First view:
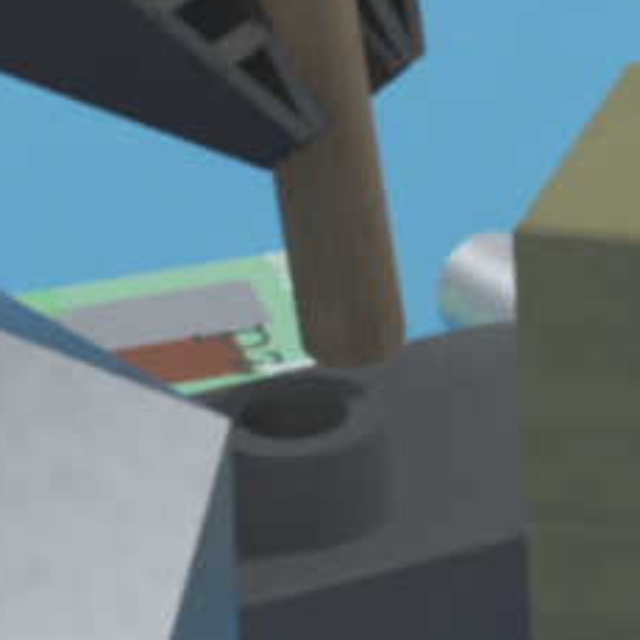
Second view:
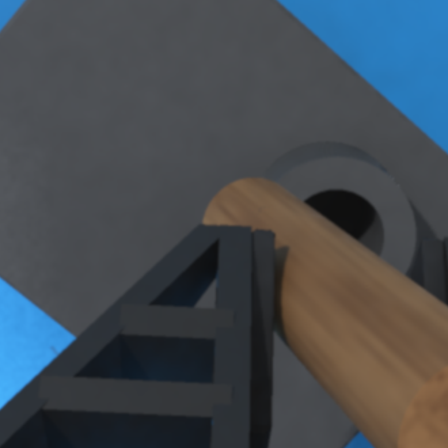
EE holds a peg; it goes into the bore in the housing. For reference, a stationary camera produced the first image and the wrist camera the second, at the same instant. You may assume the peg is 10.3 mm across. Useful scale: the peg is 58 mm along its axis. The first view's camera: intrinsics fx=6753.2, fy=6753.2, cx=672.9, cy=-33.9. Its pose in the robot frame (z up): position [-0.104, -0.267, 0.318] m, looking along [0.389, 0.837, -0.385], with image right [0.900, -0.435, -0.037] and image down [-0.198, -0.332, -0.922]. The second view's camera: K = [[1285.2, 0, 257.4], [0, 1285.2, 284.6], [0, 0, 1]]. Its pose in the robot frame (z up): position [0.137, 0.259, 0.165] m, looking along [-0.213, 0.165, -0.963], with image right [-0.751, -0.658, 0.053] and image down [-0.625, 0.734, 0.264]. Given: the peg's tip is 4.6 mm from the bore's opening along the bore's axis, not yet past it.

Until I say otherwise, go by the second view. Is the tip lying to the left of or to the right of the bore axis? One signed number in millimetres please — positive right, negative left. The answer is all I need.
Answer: -9.0
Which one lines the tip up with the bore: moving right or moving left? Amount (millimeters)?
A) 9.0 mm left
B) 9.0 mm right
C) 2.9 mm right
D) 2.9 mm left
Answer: B
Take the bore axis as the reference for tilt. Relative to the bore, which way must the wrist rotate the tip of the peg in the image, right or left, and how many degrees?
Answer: Right, 10.6 degrees
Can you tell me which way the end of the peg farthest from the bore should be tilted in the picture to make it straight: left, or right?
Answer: Left
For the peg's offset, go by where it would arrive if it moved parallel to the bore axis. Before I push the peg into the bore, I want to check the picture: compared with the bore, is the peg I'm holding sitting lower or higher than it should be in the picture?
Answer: higher
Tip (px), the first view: (353, 335)
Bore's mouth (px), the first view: (293, 415)
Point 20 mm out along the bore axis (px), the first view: (281, 224)
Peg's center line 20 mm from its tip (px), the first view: (325, 164)
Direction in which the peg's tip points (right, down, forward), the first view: [0.11, 0.84, 0.53]
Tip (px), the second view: (252, 227)
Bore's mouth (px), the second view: (335, 238)
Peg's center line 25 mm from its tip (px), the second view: (321, 291)
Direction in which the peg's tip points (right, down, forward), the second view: [-0.24, -0.26, 0.94]
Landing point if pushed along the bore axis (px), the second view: (249, 218)
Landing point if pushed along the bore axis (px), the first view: (356, 378)
